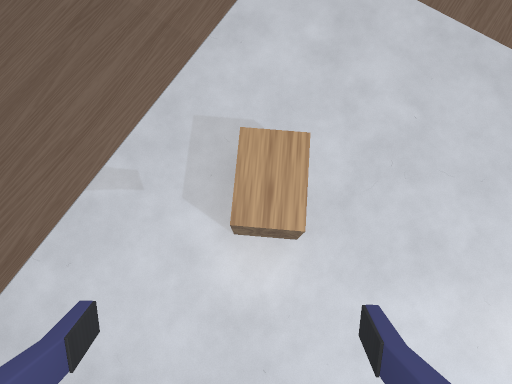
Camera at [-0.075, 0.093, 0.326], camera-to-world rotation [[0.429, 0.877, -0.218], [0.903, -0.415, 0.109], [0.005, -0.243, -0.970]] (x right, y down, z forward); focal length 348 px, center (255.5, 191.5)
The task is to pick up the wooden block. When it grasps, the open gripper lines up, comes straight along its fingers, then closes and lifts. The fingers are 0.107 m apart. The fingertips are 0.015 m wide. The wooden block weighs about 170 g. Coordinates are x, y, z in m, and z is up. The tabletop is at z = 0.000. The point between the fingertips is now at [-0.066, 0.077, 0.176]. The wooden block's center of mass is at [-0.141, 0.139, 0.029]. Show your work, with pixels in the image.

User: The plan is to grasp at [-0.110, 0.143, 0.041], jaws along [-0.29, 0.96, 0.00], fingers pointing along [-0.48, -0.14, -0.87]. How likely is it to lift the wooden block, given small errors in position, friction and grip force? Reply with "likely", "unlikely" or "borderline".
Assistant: Open fingertips: [242, 257] and [335, 172]
Their height above the table: 0.041 m
Way in: clear.
The fingers overlap it by 0.023 m from their tips.
They meet a corner or a slope.
That's too steep for friction to hold.
Answer: unlikely
